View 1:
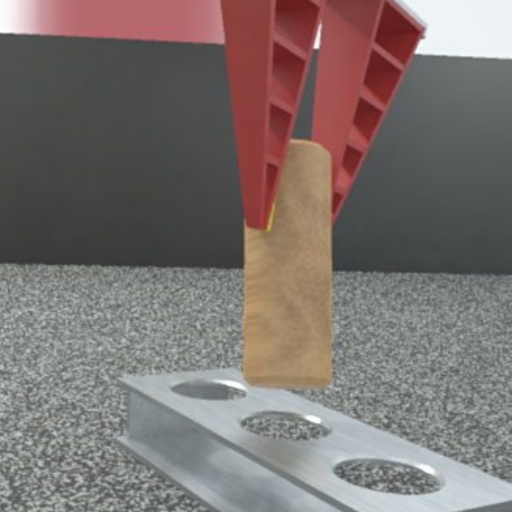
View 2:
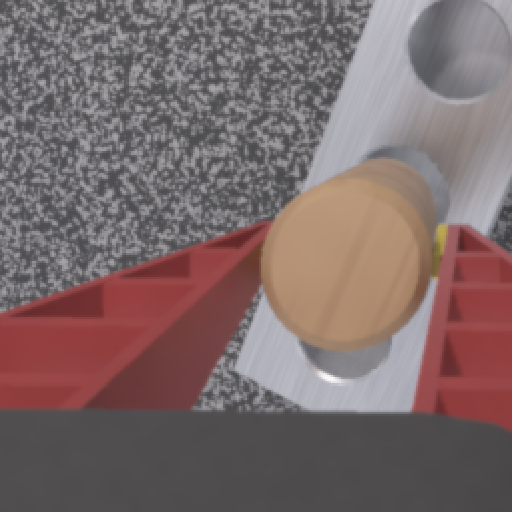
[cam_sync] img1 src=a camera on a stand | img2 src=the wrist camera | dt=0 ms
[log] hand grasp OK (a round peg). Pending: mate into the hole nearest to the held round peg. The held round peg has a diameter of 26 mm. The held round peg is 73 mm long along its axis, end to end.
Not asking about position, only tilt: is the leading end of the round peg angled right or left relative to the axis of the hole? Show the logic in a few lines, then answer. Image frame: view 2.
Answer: Leading end at (382, 211)
50 mm back along its center line: (361, 242)
If it were straight, that would be at (290, 300)
The difference has a component of 66.9 px right
At about 5.25 px/mm, that's 66.9 / 5.25 = 12.7 mm
Its back end leans asin(12.7 / 50) = 15° that way, so its leading end points left
Final answer: Left

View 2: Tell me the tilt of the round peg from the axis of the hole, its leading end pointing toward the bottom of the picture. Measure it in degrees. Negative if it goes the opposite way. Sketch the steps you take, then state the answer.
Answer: Leading end at (382, 211)
50 mm back along its center line: (361, 242)
If it were straight, that would be at (290, 300)
The difference has a component of 56.3 px toward the top of the picture
At about 5.32 px/mm, that's 56.3 / 5.32 = 10.6 mm
Its back end leans asin(10.6 / 50) = 12° that way, so its leading end points toward the bottom of the picture
Final answer: 12
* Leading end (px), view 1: (286, 386)
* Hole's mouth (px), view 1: (284, 424)
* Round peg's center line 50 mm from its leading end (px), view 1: (287, 224)
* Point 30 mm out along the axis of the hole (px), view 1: (291, 326)
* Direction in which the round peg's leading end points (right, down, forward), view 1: [-0.04, 0.98, -0.18]
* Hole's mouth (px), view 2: (397, 196)
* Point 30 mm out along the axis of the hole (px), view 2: (354, 238)
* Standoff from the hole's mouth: 11.8 mm
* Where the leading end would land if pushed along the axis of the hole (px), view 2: (397, 196)
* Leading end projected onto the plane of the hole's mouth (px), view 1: (284, 424)

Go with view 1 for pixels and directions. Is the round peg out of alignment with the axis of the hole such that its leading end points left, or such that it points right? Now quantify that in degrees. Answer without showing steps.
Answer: Right, 4°

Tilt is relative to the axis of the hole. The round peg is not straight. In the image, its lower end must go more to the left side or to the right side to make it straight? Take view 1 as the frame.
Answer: left
